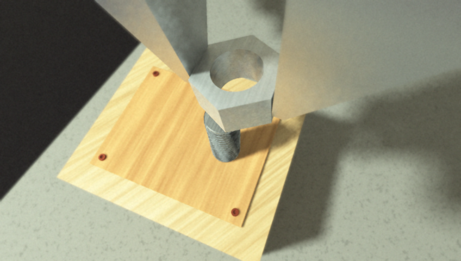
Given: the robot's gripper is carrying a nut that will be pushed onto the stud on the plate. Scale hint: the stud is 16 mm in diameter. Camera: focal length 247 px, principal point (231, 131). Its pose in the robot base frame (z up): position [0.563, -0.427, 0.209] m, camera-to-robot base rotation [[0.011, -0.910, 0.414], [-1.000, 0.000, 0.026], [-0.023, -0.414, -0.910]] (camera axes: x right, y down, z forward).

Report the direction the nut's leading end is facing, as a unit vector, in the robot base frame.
[-0.06, -0.12, -0.99]
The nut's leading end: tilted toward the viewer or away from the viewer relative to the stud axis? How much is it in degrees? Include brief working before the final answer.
If it were straight, the nut would be seen about 33° from end-on
It's seen about 36° from end-on
Its upper end leans 36 - 33 = 3° away from the viewer, so its leading end points toward the viewer
Answer: 3° toward
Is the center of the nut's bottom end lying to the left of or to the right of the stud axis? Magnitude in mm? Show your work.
Leading end at (241, 96), stud at (221, 116)
Gap along the axis ≈ 18.5 mm
Pushed straight on, it lands at (240, 120)
Its miss has a component of 18.6 px to the right
Scale that way ≈ 2.41 px/mm
Offset = 18.6 / 2.41 = 7.7 mm
Answer: 7.7 mm right
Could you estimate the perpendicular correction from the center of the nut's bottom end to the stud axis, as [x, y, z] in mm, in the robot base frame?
[2.0, 7.8, 0.0]
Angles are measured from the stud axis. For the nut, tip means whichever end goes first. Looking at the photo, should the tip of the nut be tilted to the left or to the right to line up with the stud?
To the left.
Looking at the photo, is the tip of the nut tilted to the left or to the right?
To the right.
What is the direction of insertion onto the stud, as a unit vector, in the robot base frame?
[0.00, 0.00, -1.00]
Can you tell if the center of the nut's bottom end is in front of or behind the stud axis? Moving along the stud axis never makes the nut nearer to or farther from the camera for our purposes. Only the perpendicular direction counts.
in front
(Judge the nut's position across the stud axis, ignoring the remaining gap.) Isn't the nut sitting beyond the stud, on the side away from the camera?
No
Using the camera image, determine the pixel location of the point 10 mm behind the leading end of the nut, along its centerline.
(238, 77)
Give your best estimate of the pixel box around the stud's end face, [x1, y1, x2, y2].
[204, 101, 239, 132]
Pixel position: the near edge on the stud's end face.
(222, 132)
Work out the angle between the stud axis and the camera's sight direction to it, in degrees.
28
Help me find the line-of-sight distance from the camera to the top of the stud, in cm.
10.3 cm
